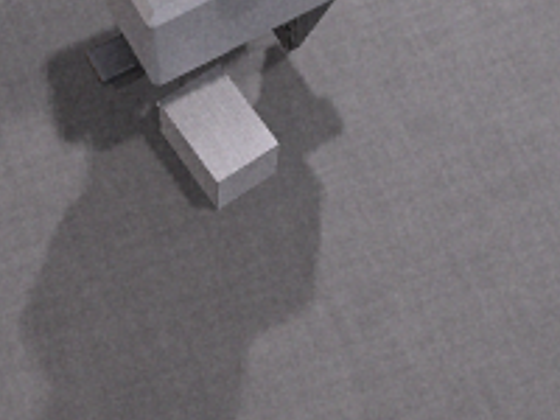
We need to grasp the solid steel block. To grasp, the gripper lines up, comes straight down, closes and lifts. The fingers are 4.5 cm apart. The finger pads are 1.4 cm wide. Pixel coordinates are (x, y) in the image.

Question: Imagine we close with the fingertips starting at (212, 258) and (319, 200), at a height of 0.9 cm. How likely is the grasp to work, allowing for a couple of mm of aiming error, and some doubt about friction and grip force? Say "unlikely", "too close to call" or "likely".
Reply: unlikely
